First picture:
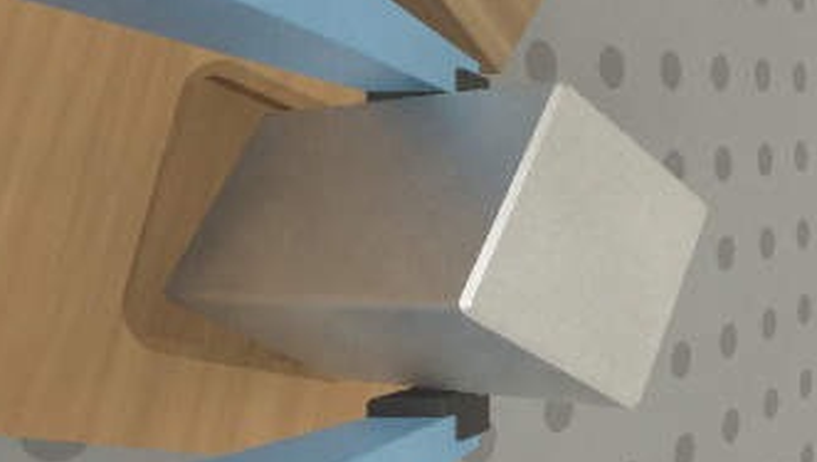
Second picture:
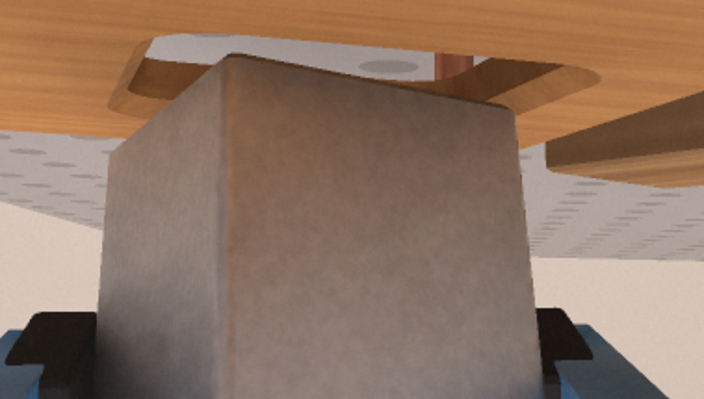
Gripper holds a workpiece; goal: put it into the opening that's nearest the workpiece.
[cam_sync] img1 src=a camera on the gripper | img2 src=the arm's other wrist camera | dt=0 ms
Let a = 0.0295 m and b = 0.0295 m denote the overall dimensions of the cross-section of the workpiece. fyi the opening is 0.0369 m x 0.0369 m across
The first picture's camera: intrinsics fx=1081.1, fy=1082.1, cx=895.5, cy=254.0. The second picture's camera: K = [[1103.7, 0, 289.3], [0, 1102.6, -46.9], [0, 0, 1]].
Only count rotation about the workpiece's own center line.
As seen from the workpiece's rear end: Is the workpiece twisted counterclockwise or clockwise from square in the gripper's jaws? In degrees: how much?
Clockwise, 28°

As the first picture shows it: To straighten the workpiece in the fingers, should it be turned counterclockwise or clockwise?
Counterclockwise
